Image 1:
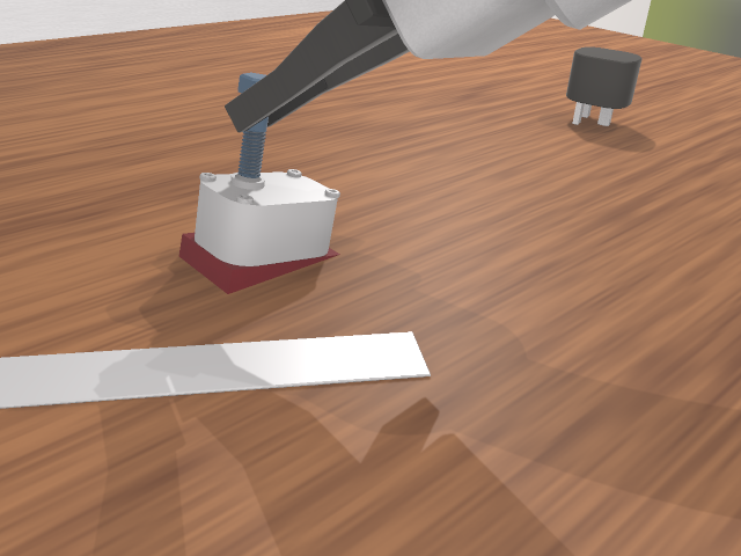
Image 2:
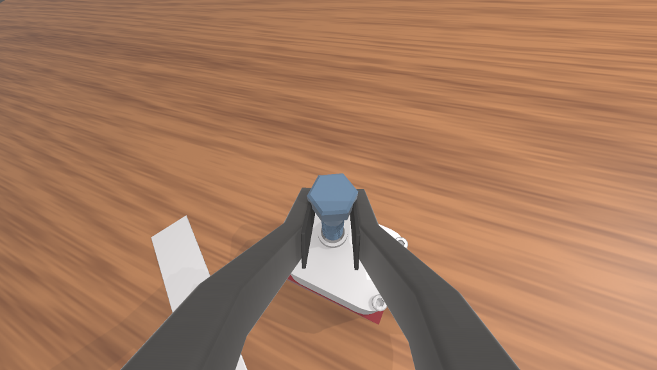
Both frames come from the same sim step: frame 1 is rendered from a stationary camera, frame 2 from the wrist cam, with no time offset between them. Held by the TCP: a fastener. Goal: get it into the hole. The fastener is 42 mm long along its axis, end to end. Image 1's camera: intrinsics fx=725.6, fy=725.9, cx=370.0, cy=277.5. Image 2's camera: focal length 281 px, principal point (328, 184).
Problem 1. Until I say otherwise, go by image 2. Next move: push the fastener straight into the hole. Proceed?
Yes. It's lined up and straight, so slide it straight in.
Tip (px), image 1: (248, 174)
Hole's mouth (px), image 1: (248, 177)
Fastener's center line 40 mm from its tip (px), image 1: (261, 81)
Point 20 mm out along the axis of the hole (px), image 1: (254, 132)
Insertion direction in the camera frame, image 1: [-0.19, 0.91, 0.38]
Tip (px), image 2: (332, 230)
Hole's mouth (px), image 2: (332, 231)
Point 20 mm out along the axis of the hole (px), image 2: (332, 216)
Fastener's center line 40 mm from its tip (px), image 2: (332, 194)
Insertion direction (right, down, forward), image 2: [0.02, 0.46, 0.89]
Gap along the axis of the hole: 1.3 mm
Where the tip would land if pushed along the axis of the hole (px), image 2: (332, 231)
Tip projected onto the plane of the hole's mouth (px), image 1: (248, 177)
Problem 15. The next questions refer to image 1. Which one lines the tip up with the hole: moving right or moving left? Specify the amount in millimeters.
Left, 0.1 mm
